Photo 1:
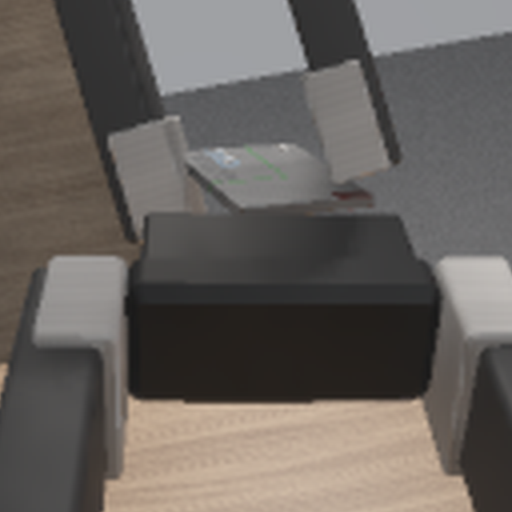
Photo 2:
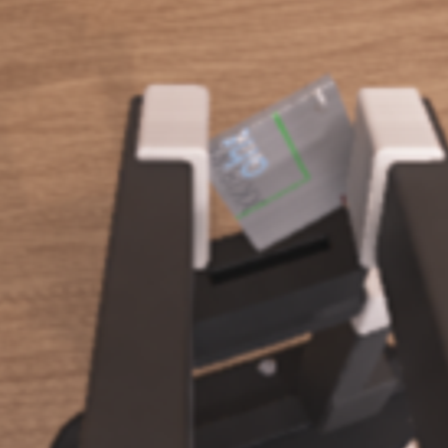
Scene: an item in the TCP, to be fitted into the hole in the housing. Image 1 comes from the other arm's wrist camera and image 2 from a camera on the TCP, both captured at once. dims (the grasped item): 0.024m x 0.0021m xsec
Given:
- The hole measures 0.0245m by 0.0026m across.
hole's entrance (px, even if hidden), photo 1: x=271, y=261
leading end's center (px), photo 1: x=309, y=207
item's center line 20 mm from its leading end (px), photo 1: x=260, y=171
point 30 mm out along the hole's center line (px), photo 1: x=260, y=175
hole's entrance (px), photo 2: x=270, y=259
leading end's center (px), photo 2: x=315, y=214
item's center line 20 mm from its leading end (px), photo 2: x=284, y=157
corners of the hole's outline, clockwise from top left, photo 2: x=208, y=272, x=326, y=236, x=331, y=246, x=212, y=283
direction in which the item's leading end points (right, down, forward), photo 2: [0.32, 0.64, 0.70]
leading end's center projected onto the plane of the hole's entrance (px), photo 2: x=306, y=254
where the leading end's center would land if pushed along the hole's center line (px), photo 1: x=319, y=254
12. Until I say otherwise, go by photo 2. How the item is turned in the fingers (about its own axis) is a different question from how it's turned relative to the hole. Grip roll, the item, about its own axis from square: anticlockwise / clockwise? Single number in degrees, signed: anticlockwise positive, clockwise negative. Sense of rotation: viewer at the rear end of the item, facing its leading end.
+22
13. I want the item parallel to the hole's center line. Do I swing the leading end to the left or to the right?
left
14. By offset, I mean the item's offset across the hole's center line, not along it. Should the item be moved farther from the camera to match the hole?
No
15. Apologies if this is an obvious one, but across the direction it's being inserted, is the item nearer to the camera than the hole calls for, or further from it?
further
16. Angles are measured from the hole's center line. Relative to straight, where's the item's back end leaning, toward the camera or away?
It's leaning toward the camera.
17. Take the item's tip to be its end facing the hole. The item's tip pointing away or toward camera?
away
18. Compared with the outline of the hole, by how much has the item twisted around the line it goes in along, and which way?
Anticlockwise, 3°.
